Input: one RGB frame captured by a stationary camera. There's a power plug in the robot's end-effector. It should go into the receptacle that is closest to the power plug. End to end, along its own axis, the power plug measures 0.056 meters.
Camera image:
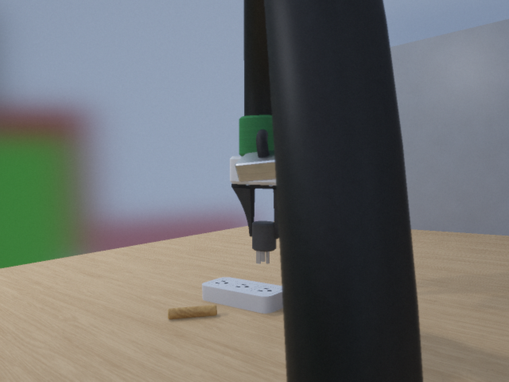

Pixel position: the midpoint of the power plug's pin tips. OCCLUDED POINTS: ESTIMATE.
(264, 263)
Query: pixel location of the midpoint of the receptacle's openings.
(266, 290)
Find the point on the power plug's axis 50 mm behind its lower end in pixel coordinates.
(264, 226)
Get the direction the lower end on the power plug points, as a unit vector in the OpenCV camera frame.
[0.00, 1.00, 0.08]
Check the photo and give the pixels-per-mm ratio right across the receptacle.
0.7
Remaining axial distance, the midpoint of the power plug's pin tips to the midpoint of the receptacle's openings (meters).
0.0377 m
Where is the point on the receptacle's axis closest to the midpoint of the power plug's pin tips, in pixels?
(264, 262)
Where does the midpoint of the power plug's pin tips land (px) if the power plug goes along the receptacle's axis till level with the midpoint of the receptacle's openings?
(265, 290)
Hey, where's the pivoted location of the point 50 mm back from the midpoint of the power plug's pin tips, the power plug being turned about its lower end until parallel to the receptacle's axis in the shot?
(262, 226)
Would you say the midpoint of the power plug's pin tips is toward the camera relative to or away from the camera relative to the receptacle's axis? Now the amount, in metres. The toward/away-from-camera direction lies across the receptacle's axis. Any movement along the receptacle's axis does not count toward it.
Unclear from this view: somewhere between 0.0190 m toward and 0.0020 m away. I'd look again from closer, or from another side.
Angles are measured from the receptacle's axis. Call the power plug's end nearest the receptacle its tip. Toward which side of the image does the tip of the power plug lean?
Left
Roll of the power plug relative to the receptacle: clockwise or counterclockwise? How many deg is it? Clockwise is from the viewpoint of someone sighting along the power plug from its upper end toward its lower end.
Can't tell exactly from this view: probably between 12° clockwise and 26° counterclockwise. A closer look or another angle would help.
